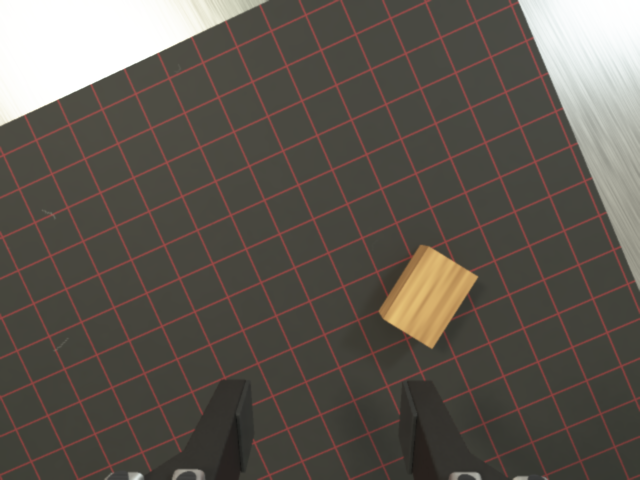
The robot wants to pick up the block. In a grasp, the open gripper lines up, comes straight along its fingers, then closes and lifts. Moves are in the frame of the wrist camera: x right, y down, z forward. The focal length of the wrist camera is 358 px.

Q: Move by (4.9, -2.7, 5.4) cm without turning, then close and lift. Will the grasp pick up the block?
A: Yes.
